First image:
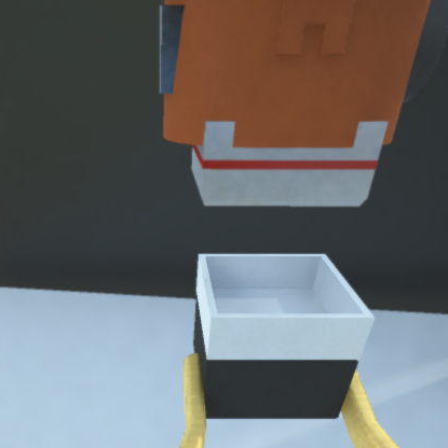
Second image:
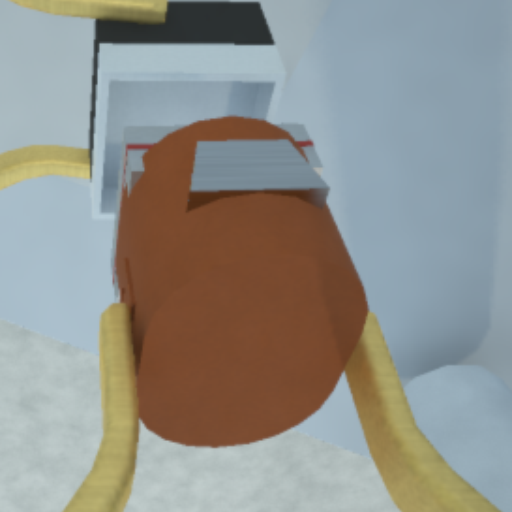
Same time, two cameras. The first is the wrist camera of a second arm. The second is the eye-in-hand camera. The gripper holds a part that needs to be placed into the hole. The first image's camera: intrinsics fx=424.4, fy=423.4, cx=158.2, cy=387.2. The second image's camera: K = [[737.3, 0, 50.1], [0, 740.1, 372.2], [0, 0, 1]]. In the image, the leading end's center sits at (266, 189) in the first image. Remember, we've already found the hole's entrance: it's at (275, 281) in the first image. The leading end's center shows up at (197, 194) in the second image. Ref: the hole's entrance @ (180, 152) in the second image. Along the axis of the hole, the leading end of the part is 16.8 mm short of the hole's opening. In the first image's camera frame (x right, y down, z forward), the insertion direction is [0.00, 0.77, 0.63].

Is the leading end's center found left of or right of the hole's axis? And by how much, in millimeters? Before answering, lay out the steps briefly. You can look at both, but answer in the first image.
Leading end at (266, 189), hole at (275, 281)
Gap along the axis ≈ 16.8 mm
Pushed straight in, it lands at (252, 281)
Its miss has a component of 22.6 px left
Scale that way ≈ 5.28 px/mm
Offset = 22.6 / 5.28 = 4.3 mm
Answer: left, 4.3 mm
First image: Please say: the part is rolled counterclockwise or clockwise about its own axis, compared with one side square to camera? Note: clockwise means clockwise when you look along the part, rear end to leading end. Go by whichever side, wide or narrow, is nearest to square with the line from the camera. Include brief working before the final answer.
Across its leading end, its midline runs from (199, 189) to (333, 189)
Square to the camera, that would run from (199, 185) to (337, 192)
So it's rolled about 13° counterclockwise
Answer: counterclockwise
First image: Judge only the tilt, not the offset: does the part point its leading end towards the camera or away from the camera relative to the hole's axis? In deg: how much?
towards, 3°
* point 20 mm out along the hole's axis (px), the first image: (296, 168)
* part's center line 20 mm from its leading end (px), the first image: (288, 35)
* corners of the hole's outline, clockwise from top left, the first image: (205, 256), (320, 256), (364, 314), (217, 314)
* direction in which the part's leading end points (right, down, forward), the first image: [0.00, 0.80, 0.59]
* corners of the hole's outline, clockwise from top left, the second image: (109, 80), (275, 81), (241, 214), (99, 213)
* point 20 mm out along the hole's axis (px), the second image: (195, 233)
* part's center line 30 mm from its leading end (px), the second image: (240, 352)
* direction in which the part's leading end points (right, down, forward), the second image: [-0.04, -0.78, 0.63]
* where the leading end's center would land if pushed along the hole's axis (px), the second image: (185, 128)
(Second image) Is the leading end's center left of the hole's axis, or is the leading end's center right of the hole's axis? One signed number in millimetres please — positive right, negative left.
1.3
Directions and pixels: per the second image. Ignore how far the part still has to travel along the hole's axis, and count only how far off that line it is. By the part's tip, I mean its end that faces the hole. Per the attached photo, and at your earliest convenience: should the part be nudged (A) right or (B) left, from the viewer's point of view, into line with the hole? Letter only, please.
B
